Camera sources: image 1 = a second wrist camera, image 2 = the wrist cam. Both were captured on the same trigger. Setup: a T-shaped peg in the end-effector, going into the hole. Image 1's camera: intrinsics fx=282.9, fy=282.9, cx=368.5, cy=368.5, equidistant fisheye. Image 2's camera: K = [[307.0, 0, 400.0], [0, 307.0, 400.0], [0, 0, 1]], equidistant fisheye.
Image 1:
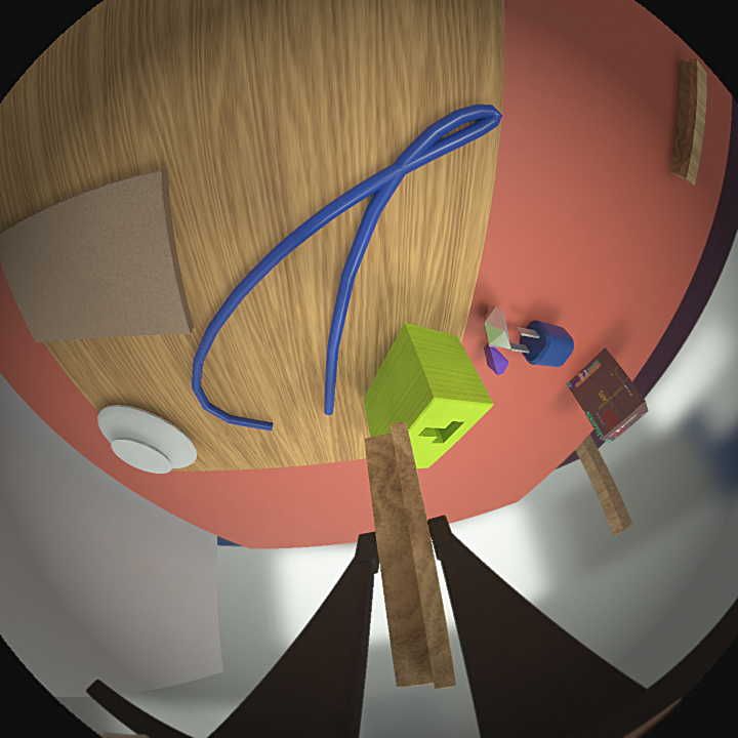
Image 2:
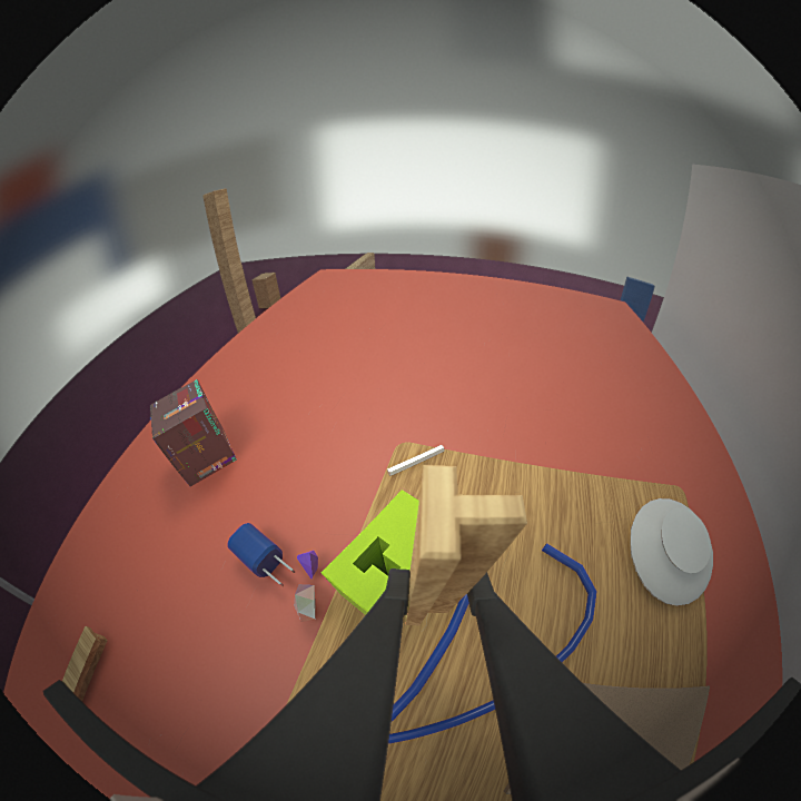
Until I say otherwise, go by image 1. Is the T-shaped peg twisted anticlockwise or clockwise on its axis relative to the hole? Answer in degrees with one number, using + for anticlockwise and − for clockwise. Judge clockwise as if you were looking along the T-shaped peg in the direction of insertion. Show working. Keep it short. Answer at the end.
Across its tip, its midline runs from [367, 440] to [406, 431]
Matched to the hole, that would run from [368, 434] to [404, 437]
So it's rolled about 34° anticlockwise
=> 34
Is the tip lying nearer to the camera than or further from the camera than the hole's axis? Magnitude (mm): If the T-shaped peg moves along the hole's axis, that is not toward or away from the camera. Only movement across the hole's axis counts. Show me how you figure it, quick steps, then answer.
Image 1: tip at [387, 436], hole at [438, 432]
Image 2: tip at [426, 606], hole at [380, 561]
Let g be the gap along the axis, d the offset away from image 1's camera, and s the offset to the right in image 1
s ≈ -23.4 mm
In image 1 it looks -5.6 mm out along the axis: 0.89 g + 0.46 d + 0.04 s = -5.6
In image 2 it looks -27.2 mm out along the axis: 0.33 g + 0.9 d + 0.29 s = -27.2
Solving: g = 8.0 mm, d = -25.6 mm
=> Nearer, 25.6 mm
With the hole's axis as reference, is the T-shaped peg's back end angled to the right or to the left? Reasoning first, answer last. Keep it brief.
Tip at [387, 436]
50 mm back along its center line: [406, 554]
If it were straight, that would be at [412, 552]
The difference has a component of 6.1 px to the left
At about 2.85 px/mm, that's 6.1 / 2.85 = 2.1 mm
Its back end leans asin(2.1 / 50) = 2° that way, so its tip points to the right
=> Left
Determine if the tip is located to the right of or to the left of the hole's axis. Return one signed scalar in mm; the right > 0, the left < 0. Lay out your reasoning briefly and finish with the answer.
Tip at [387, 436], hole at [438, 432]
Gap along the axis ≈ 7.9 mm
Pushed straight in, it lands at [383, 420]
Its miss has a component of 49.1 px to the left
Scale that way ≈ 2.1 px/mm
Offset = 49.1 / 2.1 = 23.4 mm
=> -23.4
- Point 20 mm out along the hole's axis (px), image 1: [449, 467]
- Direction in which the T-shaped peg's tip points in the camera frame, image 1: [-0.11, -0.72, 0.69]
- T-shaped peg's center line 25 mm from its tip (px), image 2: [432, 596]
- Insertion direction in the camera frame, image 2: [0.03, 0.75, 0.66]
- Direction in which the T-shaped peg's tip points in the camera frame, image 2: [-0.01, 0.75, 0.67]
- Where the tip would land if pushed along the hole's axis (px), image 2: [426, 609]
